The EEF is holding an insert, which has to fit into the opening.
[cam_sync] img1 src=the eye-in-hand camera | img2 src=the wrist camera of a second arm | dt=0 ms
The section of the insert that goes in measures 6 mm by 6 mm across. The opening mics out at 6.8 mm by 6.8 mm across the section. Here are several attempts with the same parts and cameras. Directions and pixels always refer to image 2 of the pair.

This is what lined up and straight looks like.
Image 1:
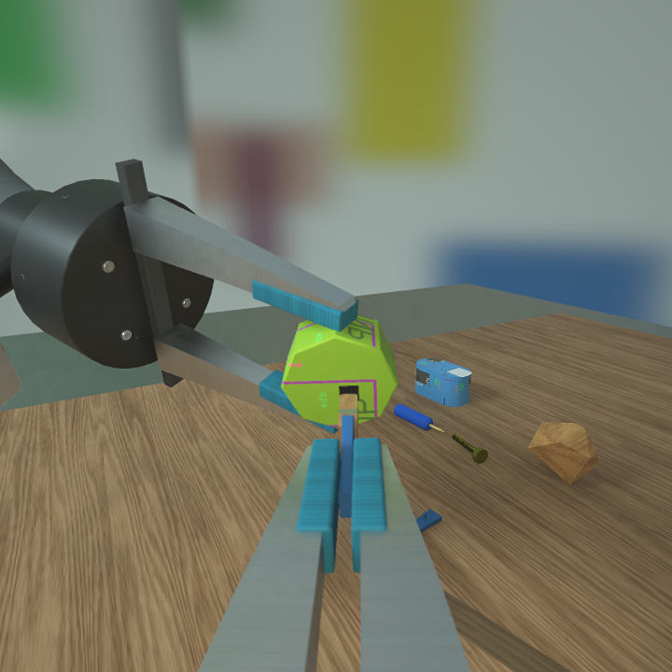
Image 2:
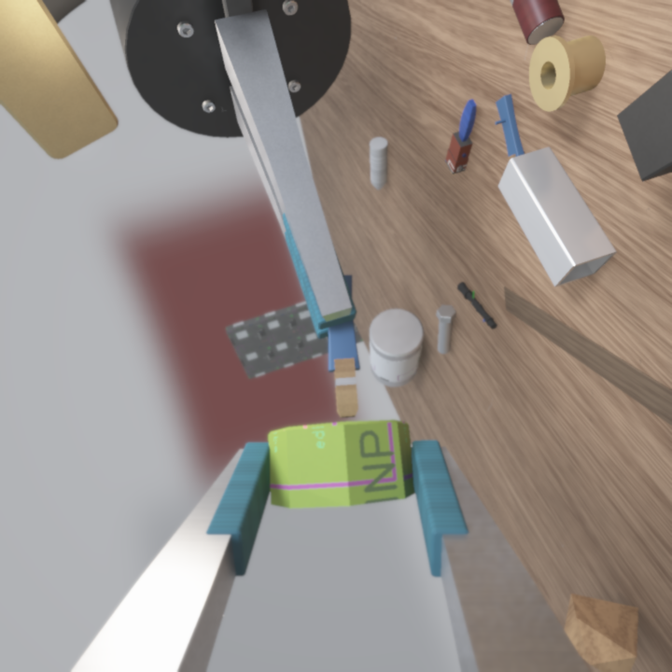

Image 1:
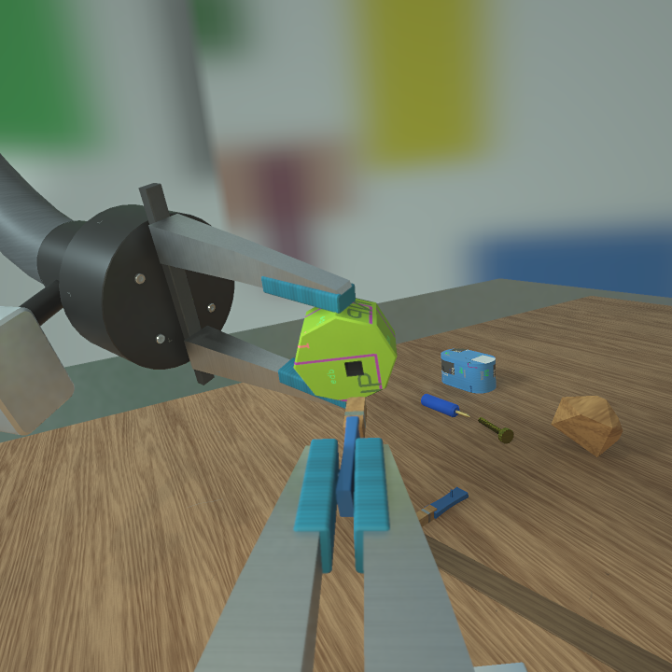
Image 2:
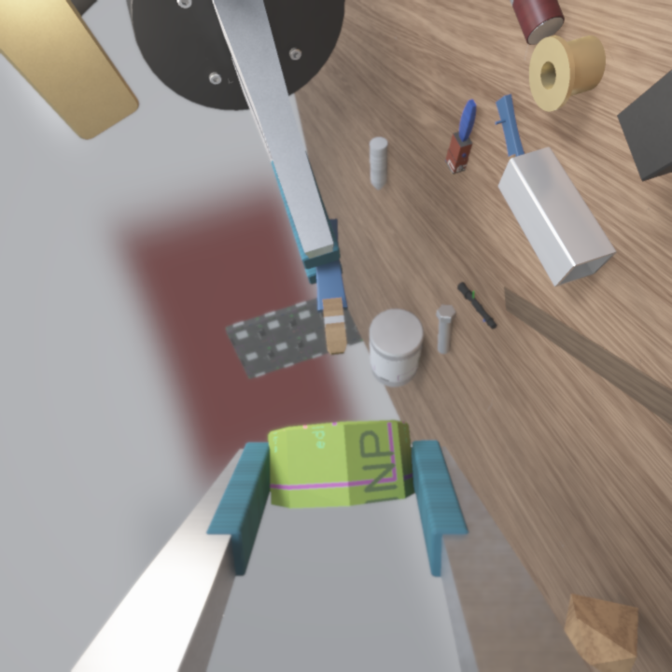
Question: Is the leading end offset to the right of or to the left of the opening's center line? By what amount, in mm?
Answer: 2 mm left
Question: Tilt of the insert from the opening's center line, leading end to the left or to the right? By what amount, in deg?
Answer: 2° right
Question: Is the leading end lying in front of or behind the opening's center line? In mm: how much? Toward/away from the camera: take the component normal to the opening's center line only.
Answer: 2 mm behind
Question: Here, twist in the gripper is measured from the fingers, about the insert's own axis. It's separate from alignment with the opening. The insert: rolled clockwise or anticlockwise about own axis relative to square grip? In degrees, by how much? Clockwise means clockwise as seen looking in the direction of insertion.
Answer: 5° anticlockwise
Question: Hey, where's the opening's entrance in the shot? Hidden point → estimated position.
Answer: (348, 426)
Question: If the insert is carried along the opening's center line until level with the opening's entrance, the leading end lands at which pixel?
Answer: (343, 427)

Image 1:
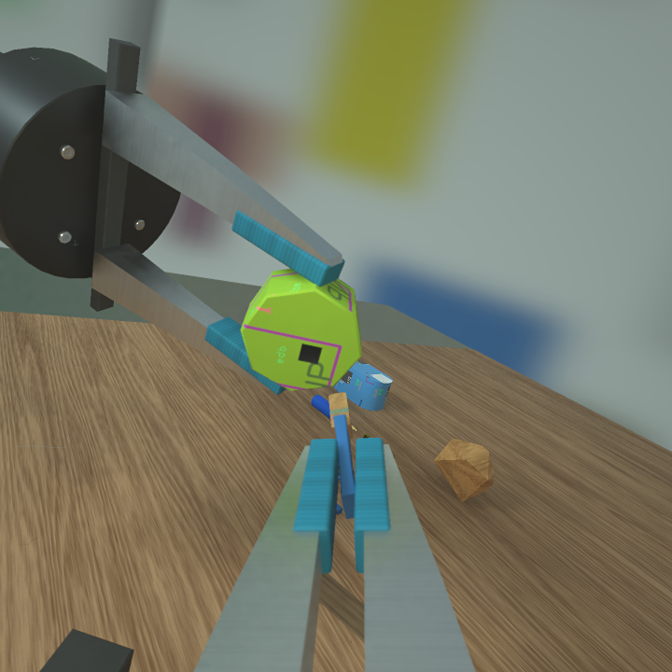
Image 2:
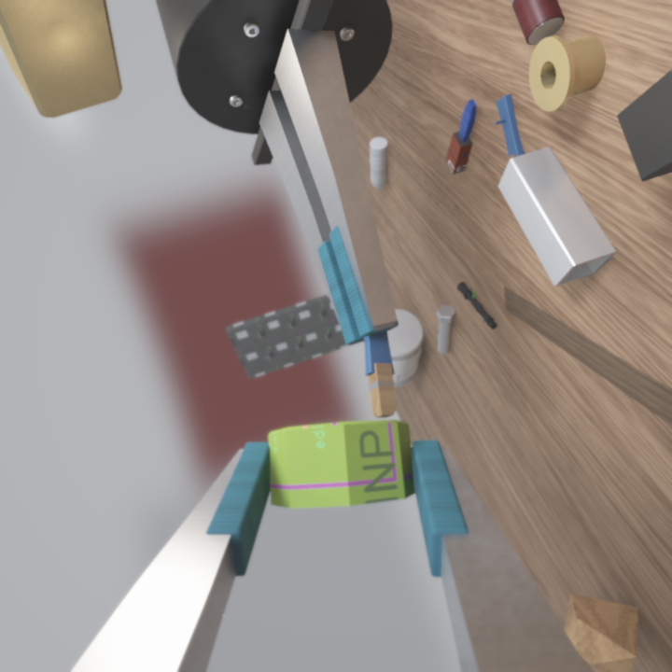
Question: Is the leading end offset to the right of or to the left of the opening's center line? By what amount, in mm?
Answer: 11 mm right
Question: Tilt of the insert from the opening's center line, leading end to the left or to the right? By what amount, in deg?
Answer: 0°
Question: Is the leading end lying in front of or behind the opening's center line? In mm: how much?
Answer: 14 mm behind
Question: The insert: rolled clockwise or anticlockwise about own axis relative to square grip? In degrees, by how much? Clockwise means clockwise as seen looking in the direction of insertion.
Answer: 6° anticlockwise
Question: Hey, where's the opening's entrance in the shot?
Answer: (348, 426)
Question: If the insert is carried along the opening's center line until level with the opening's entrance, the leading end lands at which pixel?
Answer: (385, 426)

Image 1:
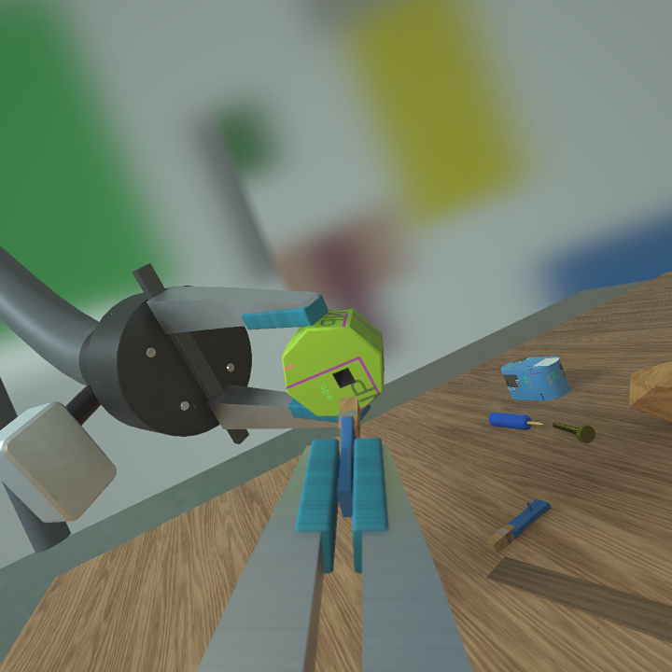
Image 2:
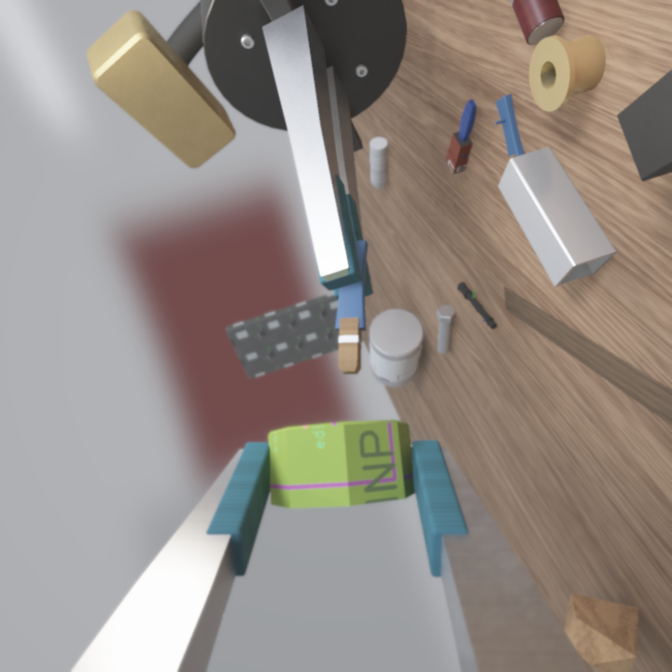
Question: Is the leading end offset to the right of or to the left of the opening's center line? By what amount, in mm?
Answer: 1 mm right
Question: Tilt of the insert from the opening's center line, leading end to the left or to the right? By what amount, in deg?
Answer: 6° left
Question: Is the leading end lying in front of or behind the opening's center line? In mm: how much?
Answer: 3 mm behind
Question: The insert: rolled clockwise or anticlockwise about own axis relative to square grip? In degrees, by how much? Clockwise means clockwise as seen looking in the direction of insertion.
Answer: 7° anticlockwise
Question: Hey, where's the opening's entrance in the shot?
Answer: (348, 426)
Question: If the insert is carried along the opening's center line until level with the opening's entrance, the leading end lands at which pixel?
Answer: (353, 426)

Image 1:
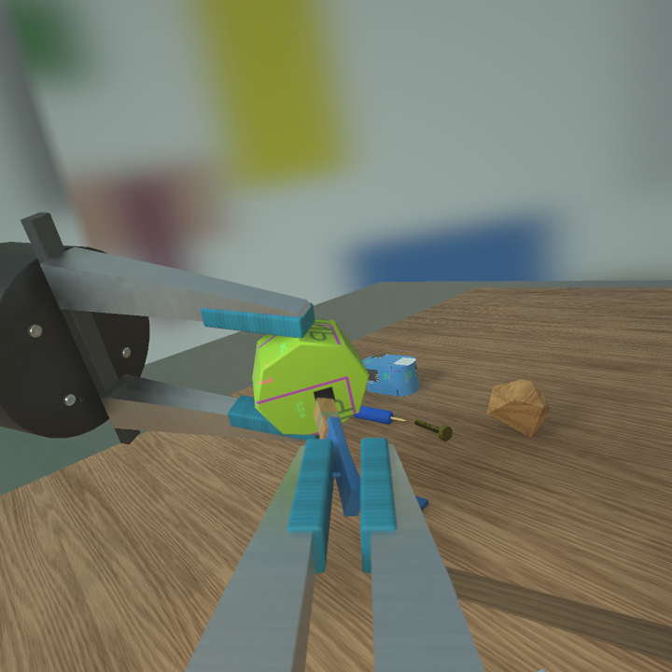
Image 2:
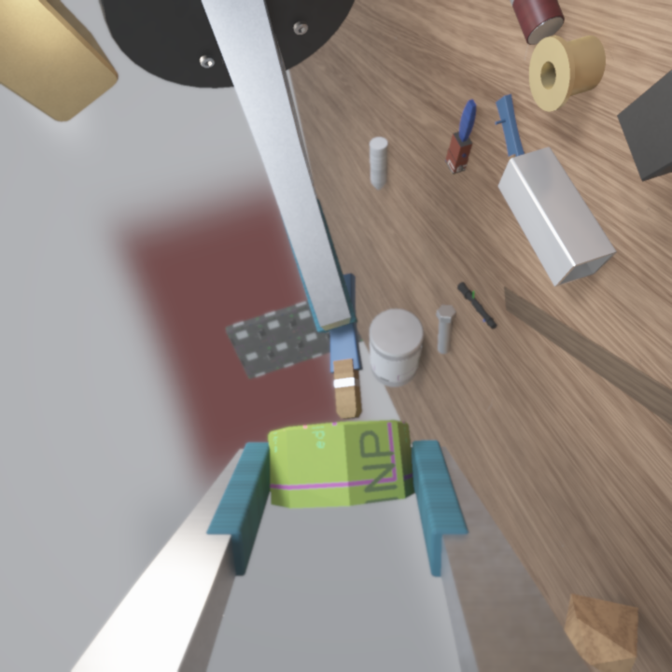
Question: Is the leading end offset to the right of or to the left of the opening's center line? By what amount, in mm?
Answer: 1 mm right
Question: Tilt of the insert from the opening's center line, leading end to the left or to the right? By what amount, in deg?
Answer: 0°
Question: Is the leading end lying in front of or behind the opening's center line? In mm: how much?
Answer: 1 mm in front
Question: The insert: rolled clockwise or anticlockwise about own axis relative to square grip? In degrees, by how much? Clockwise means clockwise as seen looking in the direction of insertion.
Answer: 17° clockwise
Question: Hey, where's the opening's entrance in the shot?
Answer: (348, 426)
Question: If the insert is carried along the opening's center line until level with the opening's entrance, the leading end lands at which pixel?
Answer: (350, 426)

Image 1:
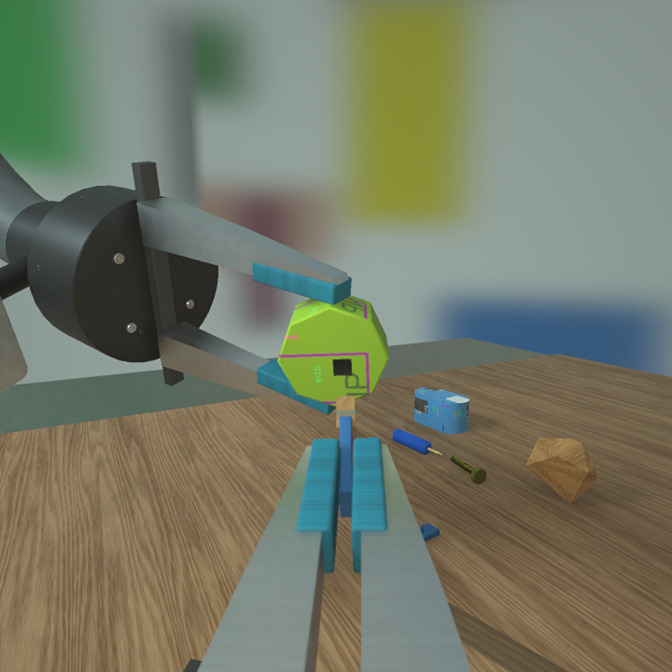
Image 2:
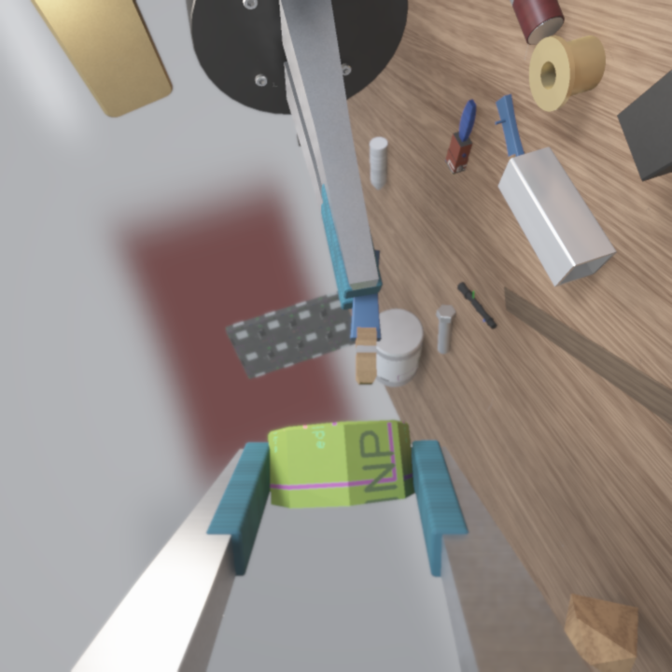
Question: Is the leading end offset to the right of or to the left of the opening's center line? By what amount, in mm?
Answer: 6 mm right
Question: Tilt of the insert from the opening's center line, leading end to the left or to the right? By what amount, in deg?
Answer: 5° left
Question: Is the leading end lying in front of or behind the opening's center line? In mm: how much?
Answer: 2 mm behind
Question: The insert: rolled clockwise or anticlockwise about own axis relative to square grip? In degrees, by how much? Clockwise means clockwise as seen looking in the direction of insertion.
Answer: 0°
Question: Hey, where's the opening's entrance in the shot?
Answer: (348, 426)
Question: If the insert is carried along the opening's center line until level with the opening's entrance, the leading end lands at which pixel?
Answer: (369, 425)
